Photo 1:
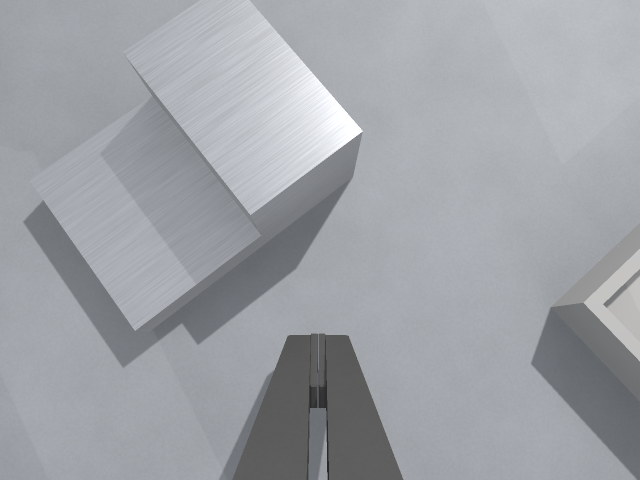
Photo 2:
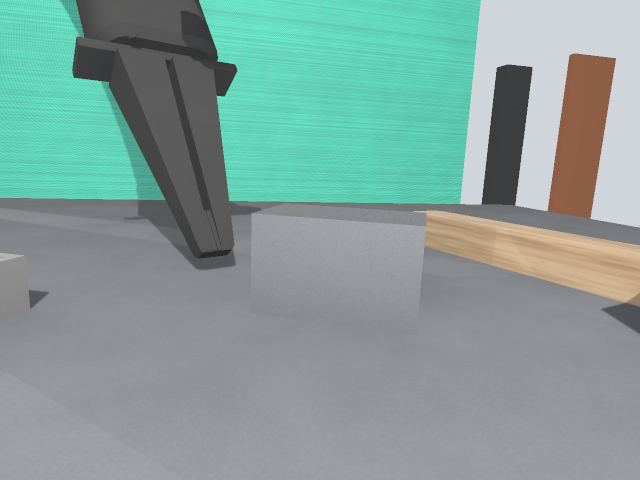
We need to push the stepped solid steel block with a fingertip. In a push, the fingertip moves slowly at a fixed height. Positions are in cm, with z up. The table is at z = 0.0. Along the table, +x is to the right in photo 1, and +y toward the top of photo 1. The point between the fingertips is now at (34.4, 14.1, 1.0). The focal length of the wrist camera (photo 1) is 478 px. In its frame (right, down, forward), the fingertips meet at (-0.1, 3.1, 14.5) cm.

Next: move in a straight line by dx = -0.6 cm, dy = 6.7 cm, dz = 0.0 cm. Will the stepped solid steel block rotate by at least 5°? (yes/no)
yes

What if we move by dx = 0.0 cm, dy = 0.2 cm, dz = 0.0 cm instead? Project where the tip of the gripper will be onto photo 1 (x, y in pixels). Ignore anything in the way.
(318, 336)
